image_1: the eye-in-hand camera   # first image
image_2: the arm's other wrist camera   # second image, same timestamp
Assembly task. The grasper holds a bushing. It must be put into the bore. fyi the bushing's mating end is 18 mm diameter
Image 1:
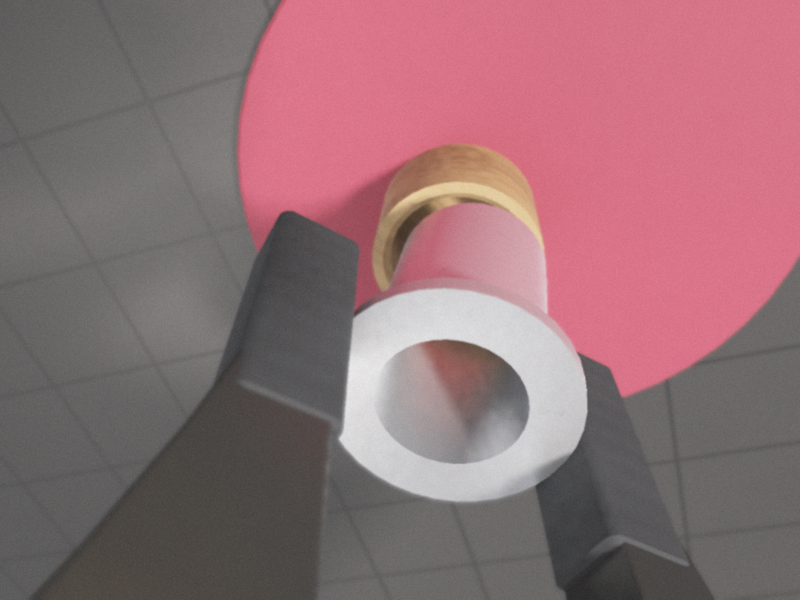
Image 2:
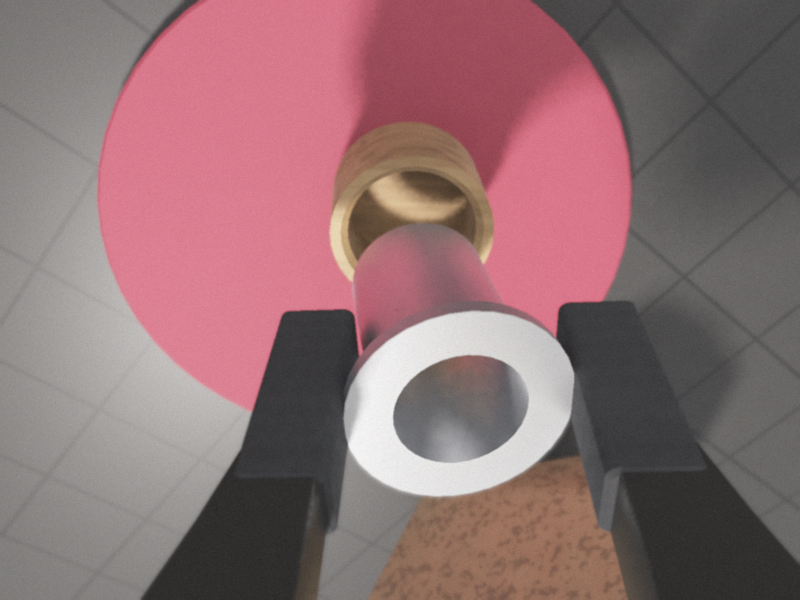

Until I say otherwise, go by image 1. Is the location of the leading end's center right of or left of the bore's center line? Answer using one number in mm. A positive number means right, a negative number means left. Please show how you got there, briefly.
Leading end at (472, 270), bore at (457, 262)
Gap along the axis ≈ 7.6 mm
Pushed straight in, it lands at (471, 242)
Its miss has a component of 14.2 px right
Scale that way ≈ 7.41 px/mm
Offset = 14.2 / 7.41 = 1.9 mm
=> 1.9
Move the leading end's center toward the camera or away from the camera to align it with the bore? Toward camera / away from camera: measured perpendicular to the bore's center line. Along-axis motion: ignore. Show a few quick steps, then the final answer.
Image 1: leading end at (472, 270), bore at (457, 262)
Image 2: leading end at (418, 283), bore at (412, 234)
Let g be the gap along the axis, d the offset away from image 1's camera, and s the offset to the right in image 1
s ≈ 1.9 mm
In image 1 it looks 1.0 mm out along the axis: 0.48 g + 0.88 d - 0.02 s = 1.0
In image 2 it looks 6.6 mm out along the axis: 0.46 g - 0.78 d + 0.42 s = 6.6
Solving: g = 7.6 mm, d = -3.0 mm
=> away
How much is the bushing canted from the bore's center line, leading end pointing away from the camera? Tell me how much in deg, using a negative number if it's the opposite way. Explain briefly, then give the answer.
Leading end at (472, 270)
20 mm back along its center line: (457, 362)
If it were straight, that would be at (474, 368)
The difference has a component of 6.1 px toward the camera
At about 7.95 px/mm, that's 6.1 / 7.95 = 0.8 mm
Its back end leans asin(0.8 / 20) = 2° that way, so its leading end points away from the camera
=> 2
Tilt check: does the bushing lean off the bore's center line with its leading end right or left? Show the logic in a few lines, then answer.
Leading end at (472, 270)
20 mm back along its center line: (457, 362)
If it were straight, that would be at (474, 368)
The difference has a component of 17.0 px left
At about 10.01 px/mm, that's 17.0 / 10.01 = 1.7 mm
Its back end leans asin(1.7 / 20) = 5° that way, so its leading end points right
=> right
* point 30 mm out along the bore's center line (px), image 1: (455, 407)
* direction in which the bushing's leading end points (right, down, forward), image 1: [0.16, -0.50, 0.85]
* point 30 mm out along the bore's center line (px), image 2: (432, 363)
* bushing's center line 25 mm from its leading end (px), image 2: (457, 400)
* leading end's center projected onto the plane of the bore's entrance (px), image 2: (414, 256)
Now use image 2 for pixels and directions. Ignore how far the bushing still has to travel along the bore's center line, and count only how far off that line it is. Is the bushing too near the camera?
No
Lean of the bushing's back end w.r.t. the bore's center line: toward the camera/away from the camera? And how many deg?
0°
